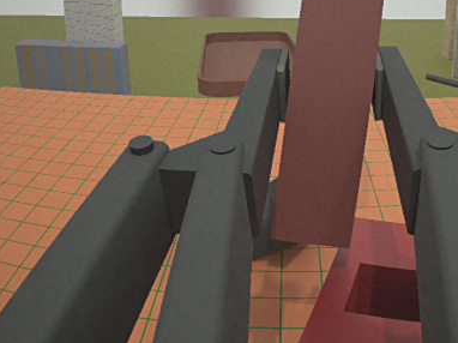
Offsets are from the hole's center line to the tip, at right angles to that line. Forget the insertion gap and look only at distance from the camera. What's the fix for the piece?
Move it toward the camera.
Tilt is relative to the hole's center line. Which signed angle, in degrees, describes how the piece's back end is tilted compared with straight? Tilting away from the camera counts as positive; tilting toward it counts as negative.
+17°
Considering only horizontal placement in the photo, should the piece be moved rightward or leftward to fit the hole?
It should be moved rightward.
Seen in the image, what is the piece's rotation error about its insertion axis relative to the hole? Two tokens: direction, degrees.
anticlockwise 15
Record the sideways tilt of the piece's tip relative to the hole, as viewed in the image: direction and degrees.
Left, 5°
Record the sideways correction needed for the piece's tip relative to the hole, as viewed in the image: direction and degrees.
Right, 5°
